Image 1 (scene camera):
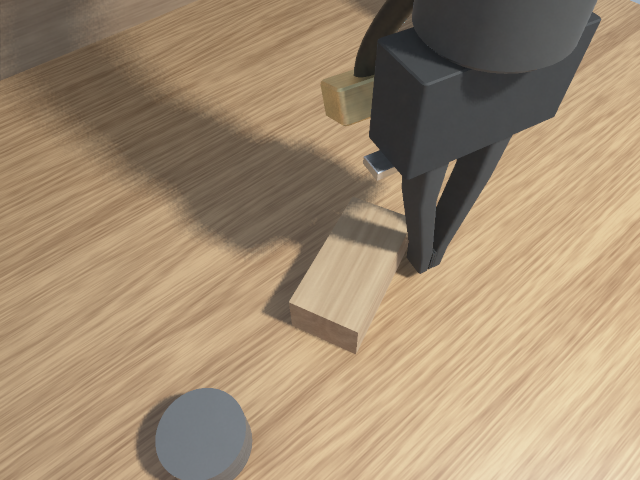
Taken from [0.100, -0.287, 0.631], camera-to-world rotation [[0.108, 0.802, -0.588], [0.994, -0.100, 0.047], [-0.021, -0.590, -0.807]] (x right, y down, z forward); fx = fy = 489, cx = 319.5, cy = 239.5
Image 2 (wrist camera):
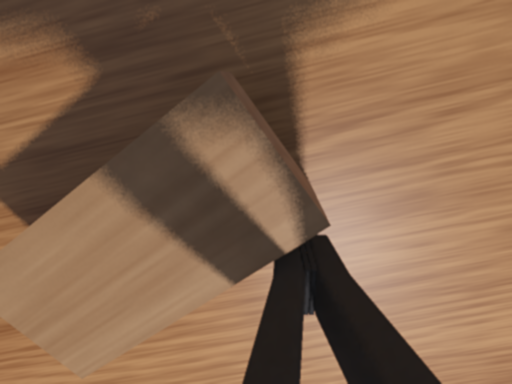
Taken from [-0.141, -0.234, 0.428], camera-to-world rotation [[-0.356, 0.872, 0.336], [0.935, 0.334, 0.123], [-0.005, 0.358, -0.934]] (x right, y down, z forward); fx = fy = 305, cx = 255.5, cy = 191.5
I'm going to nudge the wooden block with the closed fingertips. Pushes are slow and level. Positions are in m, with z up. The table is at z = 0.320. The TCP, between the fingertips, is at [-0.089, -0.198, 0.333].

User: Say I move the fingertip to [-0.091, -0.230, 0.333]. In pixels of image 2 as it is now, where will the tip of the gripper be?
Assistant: [217, 222]

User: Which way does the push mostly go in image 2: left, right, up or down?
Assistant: left

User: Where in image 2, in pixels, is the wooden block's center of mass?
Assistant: [155, 228]

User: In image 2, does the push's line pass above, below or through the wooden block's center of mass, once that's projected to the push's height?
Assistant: Above it

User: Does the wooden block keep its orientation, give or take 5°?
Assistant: No

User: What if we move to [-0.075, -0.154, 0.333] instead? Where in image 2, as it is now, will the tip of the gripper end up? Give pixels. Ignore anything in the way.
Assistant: [388, 318]

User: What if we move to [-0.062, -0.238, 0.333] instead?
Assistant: [175, 280]
